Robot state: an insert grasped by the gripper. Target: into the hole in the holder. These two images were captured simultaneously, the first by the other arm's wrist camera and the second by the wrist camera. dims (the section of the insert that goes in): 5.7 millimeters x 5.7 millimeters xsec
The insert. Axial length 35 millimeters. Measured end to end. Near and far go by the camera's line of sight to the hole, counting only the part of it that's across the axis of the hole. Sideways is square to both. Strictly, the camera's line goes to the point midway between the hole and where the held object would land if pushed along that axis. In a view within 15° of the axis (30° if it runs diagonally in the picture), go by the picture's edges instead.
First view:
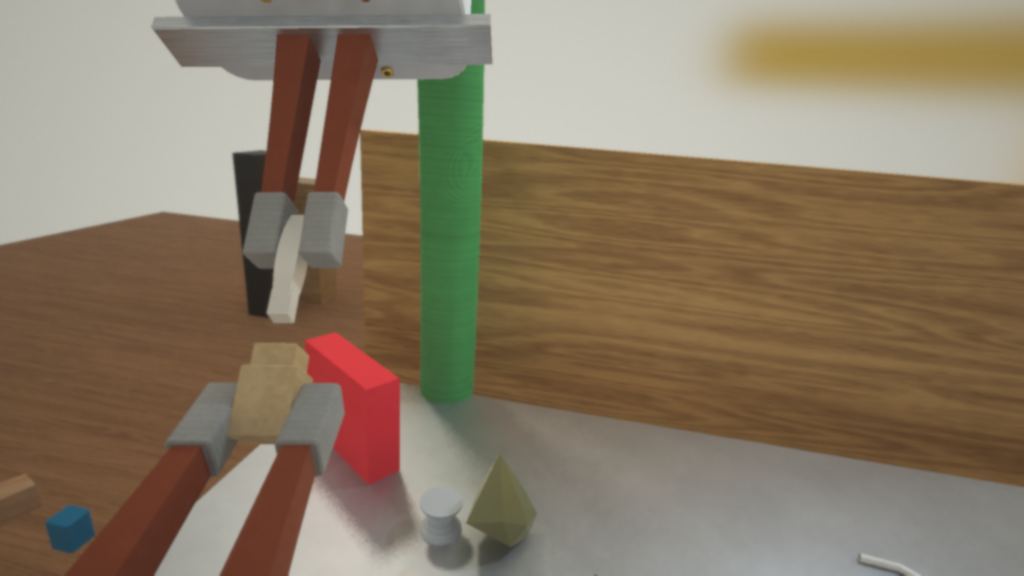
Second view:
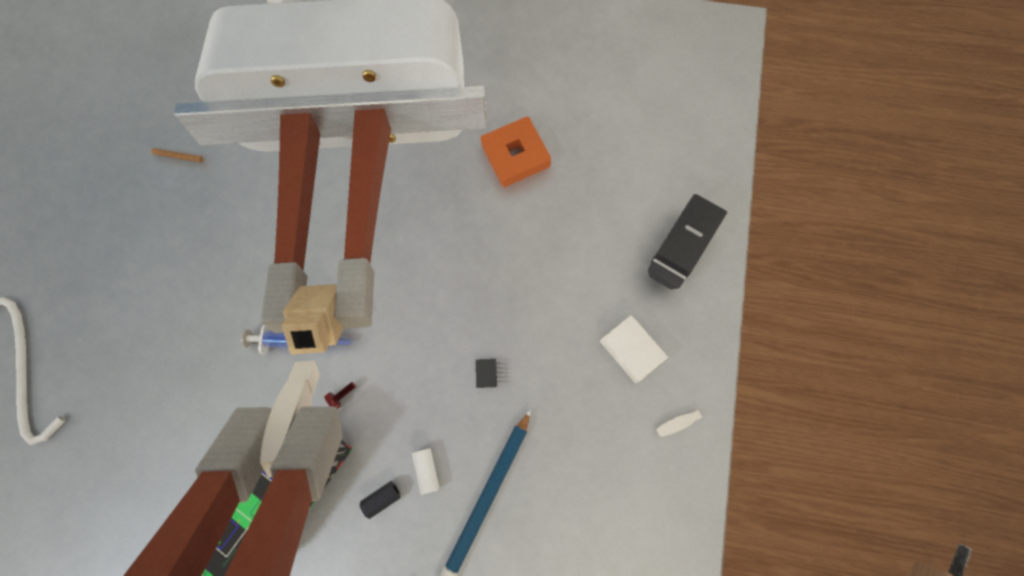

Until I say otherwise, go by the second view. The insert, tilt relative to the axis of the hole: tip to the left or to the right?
left

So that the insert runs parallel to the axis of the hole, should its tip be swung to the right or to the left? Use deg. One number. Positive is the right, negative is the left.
6

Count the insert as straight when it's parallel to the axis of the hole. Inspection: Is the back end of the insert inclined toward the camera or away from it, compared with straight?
The back end is inclined 5° away from the camera.

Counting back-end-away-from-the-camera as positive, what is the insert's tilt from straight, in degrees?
5 degrees

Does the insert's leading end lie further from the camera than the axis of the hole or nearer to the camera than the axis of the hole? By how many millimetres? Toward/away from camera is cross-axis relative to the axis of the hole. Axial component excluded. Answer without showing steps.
further, 1.0 mm

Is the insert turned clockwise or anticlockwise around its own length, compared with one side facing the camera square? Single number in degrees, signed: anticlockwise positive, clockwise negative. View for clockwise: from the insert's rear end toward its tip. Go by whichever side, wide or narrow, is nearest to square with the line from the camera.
29
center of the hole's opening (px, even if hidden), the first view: (283, 348)
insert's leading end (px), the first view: (280, 318)
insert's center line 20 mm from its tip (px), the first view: (292, 259)
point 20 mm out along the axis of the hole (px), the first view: (294, 280)
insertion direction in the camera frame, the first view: [0.01, 0.92, -0.40]
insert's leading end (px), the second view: (307, 368)
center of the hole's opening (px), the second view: (303, 339)
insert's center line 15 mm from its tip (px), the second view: (294, 406)
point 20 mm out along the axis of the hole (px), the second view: (280, 379)
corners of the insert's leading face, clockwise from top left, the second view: (294, 361), (314, 360), (320, 374), (300, 376)
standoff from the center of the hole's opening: 9.9 mm
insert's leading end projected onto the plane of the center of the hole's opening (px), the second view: (317, 349)
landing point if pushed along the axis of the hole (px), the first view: (274, 352)

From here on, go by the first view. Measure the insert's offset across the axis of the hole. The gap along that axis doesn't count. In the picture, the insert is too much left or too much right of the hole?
Too much left

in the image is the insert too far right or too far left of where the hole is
too far left
